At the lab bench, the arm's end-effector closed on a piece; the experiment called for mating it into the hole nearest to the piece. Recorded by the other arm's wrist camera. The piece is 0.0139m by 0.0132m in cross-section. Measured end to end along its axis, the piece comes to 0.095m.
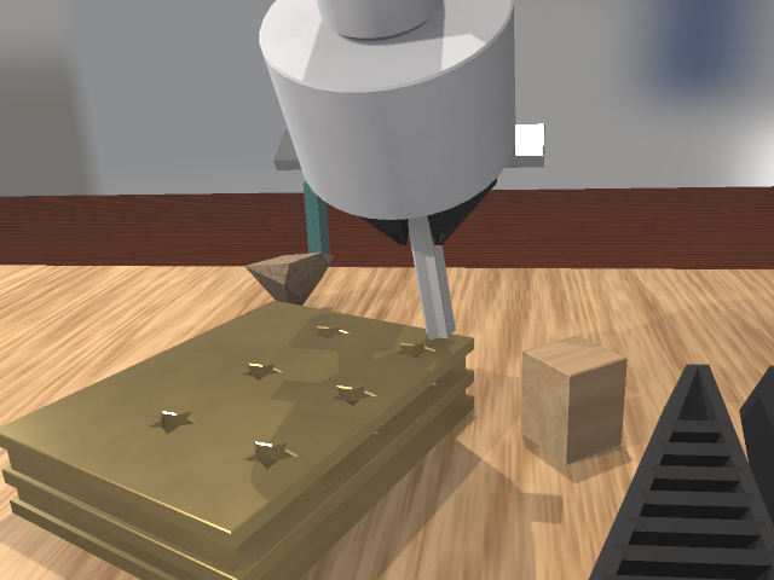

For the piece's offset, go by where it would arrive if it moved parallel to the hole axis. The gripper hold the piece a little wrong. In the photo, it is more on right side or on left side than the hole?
Right side
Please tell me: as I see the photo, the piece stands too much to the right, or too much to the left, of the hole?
Too much to the right
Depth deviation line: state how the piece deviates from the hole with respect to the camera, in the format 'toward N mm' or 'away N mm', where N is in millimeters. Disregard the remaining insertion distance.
away 8.5 mm
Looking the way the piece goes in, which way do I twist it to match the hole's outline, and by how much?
Clockwise, 20°
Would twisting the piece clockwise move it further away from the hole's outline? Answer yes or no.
No
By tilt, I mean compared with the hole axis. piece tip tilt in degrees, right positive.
8
